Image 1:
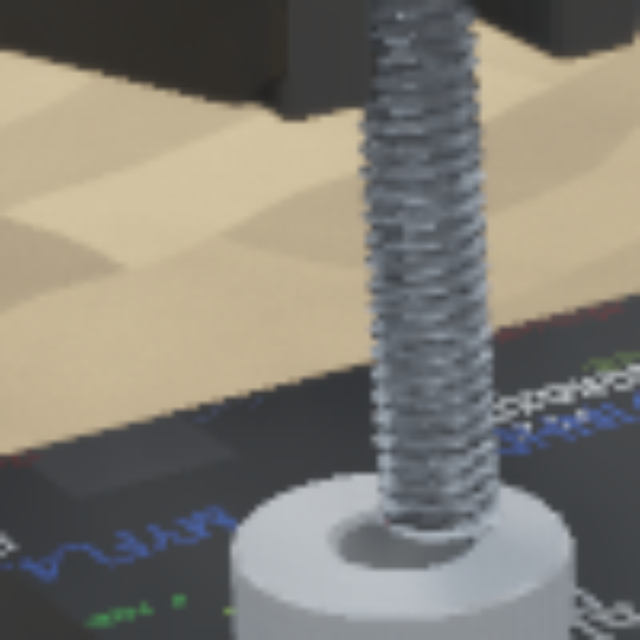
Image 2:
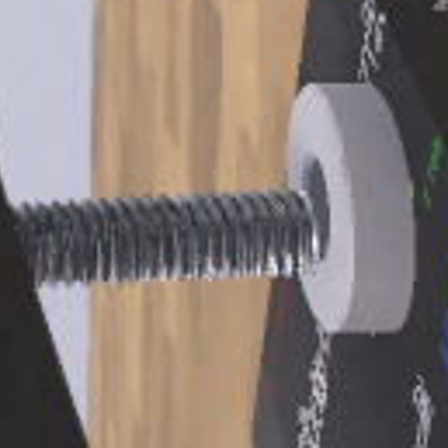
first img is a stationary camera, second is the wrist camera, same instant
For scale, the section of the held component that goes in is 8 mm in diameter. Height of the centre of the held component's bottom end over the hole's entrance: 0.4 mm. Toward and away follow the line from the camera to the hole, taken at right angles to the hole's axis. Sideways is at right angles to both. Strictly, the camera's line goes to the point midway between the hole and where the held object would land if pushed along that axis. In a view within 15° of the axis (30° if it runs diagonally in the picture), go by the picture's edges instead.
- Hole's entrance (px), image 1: (401, 538)
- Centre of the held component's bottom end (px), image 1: (440, 521)
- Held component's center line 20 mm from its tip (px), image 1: (424, 223)
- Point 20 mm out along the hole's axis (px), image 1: (395, 245)
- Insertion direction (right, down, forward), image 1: [0.01, 0.89, 0.46]
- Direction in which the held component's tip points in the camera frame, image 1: [0.04, 0.92, 0.40]
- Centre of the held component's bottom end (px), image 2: (307, 230)
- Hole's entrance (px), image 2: (315, 204)
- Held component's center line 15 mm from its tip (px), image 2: (151, 238)
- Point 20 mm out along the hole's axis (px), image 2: (101, 204)
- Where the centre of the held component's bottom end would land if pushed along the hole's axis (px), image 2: (312, 230)
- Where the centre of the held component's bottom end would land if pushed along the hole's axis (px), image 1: (440, 526)
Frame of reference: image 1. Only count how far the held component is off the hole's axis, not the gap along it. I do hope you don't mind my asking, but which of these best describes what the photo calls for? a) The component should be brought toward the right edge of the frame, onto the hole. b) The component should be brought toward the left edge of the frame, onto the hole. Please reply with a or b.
b
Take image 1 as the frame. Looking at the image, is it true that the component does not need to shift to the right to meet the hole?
Yes
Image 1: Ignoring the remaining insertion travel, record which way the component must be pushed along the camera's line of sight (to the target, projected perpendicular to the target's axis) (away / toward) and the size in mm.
Toward, 1.7 mm
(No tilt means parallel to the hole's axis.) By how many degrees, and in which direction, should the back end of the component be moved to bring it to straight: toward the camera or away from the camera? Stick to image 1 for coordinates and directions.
4°, toward the camera
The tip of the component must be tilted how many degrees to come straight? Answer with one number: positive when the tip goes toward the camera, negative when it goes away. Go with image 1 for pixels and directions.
-4°
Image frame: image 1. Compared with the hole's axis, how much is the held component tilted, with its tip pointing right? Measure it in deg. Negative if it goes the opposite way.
2
